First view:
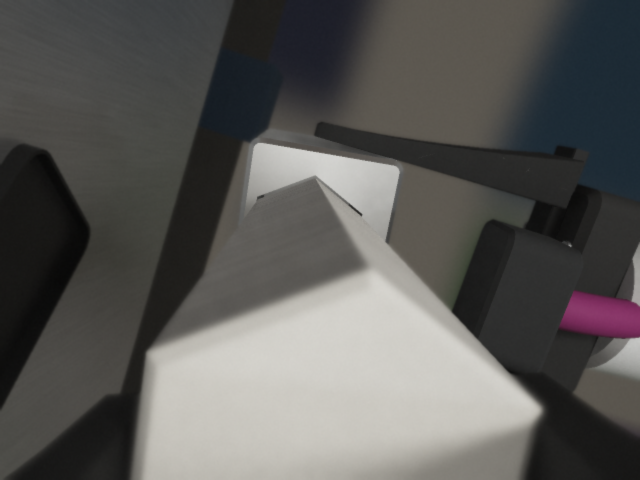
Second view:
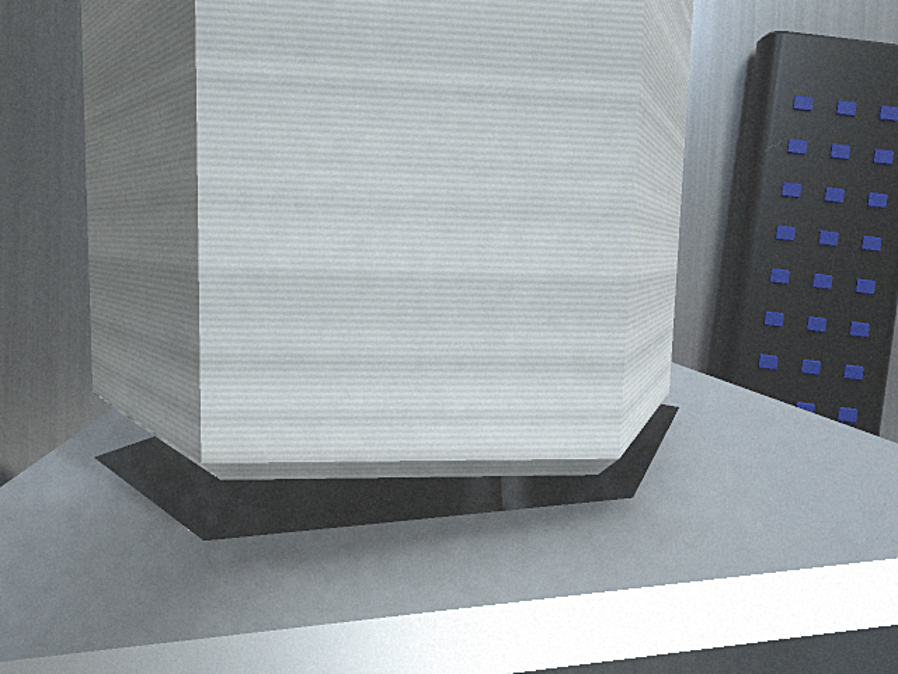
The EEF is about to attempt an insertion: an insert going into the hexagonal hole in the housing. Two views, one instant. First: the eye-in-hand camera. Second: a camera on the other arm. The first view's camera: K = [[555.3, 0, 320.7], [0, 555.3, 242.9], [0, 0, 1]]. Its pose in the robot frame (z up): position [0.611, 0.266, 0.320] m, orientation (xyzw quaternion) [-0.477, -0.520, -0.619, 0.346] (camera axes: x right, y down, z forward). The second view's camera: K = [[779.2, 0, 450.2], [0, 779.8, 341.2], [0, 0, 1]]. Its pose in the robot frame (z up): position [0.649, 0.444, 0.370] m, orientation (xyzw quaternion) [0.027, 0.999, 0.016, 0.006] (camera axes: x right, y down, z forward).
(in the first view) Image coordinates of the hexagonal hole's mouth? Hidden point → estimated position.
[305, 235]
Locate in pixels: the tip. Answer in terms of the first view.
[305, 236]
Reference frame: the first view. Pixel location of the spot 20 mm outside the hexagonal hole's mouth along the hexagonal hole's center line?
[305, 250]
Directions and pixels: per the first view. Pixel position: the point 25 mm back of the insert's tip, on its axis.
[306, 250]
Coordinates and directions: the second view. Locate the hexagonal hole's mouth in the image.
[400, 431]
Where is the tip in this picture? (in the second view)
[395, 408]
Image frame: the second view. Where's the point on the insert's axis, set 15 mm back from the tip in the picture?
[398, 194]
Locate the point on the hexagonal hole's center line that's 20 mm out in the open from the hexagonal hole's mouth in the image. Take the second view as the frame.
[381, 144]
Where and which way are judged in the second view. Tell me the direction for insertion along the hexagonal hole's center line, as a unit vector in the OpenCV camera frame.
[0.06, 0.99, 0.13]
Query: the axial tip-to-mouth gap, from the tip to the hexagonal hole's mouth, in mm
1.7
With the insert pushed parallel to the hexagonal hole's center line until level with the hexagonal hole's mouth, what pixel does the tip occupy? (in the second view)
[396, 431]
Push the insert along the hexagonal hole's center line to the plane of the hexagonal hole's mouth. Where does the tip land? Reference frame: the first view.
[305, 235]
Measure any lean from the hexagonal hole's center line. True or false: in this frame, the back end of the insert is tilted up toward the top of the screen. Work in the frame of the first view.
True
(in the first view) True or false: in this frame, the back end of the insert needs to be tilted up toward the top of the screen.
False
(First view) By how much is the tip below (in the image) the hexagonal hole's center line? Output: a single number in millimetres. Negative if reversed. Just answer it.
+0.3
